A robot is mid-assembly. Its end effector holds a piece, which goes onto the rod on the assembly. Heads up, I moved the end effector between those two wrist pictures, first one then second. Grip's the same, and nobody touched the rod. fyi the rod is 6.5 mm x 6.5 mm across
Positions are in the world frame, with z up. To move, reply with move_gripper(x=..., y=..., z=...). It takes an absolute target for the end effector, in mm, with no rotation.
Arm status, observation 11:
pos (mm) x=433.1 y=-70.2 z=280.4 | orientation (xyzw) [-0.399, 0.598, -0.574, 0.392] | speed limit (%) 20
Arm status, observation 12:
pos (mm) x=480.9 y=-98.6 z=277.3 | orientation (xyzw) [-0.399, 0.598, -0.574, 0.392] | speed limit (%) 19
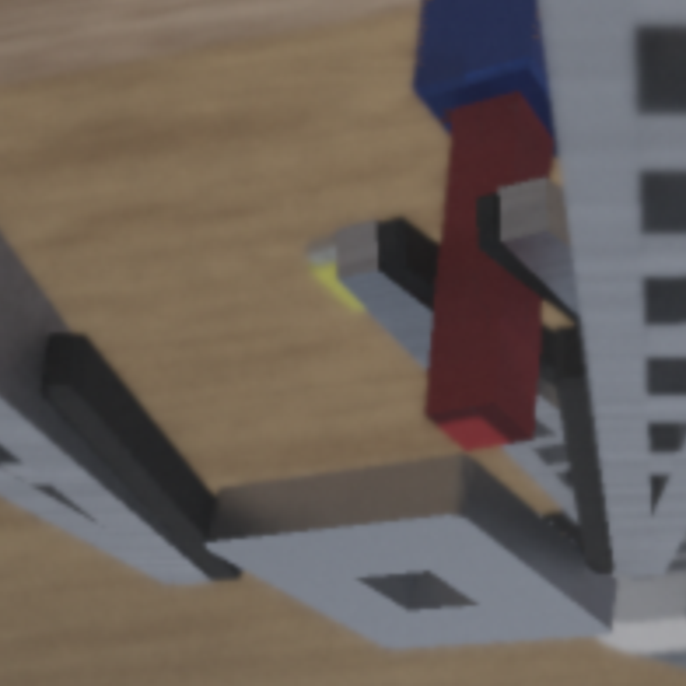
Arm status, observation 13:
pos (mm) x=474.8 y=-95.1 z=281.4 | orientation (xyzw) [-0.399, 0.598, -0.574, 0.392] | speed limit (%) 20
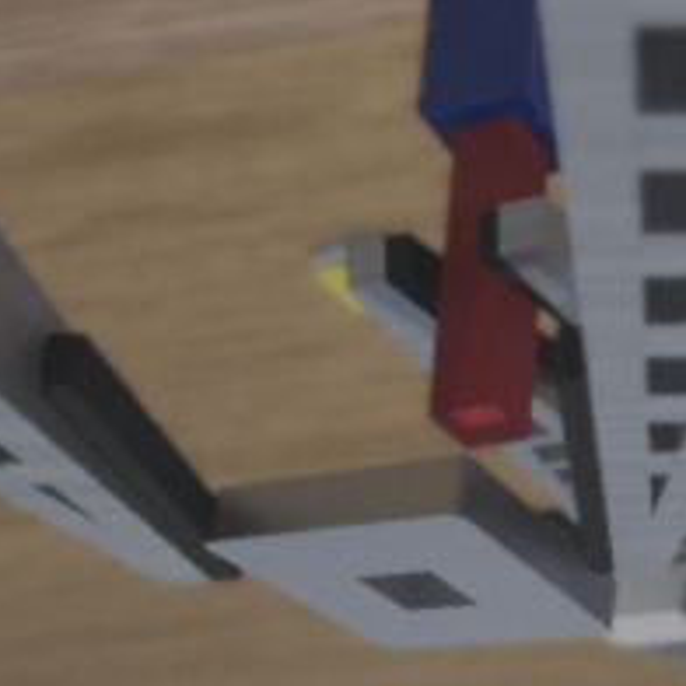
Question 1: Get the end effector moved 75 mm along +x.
move_gripper(x=549.8, y=-95.1, z=281.4)
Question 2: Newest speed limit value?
20%
